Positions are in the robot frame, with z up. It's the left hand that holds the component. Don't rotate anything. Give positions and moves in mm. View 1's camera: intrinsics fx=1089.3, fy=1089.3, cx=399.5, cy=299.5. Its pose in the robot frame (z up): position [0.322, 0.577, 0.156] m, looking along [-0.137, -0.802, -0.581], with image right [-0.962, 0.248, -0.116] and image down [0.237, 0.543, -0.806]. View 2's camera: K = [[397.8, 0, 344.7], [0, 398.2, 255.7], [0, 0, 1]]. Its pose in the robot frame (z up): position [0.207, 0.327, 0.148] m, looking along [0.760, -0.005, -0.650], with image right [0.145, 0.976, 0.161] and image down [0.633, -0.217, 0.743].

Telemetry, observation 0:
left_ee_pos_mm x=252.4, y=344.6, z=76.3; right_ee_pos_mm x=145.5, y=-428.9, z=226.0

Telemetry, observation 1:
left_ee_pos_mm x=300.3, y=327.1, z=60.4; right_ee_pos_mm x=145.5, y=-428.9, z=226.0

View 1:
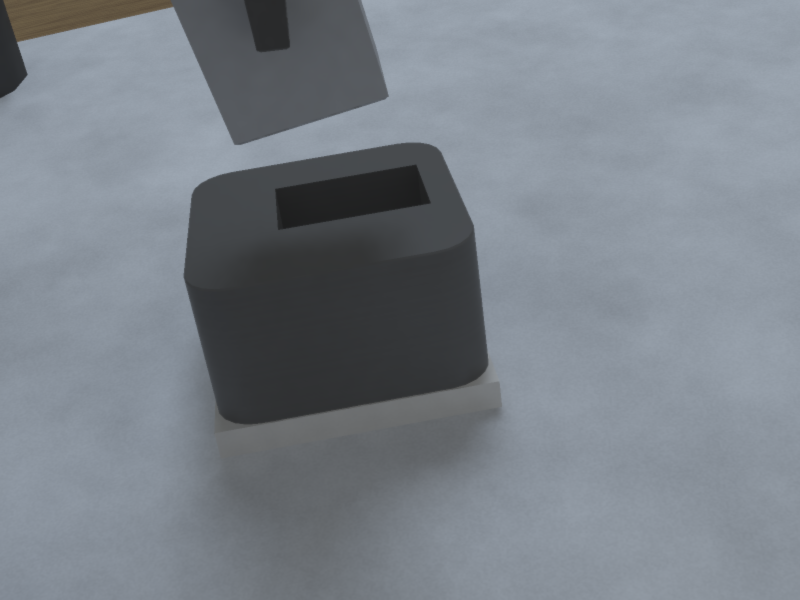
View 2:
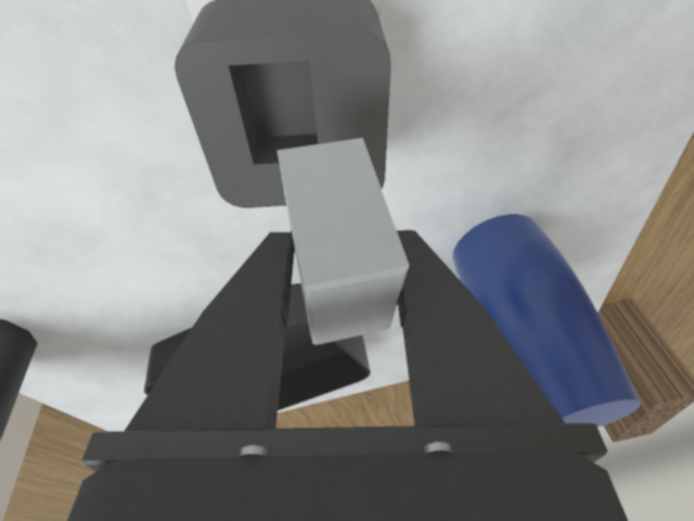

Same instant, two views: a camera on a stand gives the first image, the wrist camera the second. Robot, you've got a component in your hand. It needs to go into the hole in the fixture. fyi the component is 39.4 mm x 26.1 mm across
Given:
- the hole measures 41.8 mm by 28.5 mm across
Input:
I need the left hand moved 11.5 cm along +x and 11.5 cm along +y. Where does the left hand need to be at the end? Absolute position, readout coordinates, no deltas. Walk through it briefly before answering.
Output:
Now at x=300.3, y=327.1, z=60.4
Move by x=115.0, y=115.0, z=0.0
x: 300.3 + 115.0 = 415.3
y: 327.1 + 115.0 = 442.1
z: 60.4 + 0.0 = 60.4
Answer: x=415.3, y=442.1, z=60.4
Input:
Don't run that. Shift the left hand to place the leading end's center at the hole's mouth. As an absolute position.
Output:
x=292.6, y=316.0, z=24.1
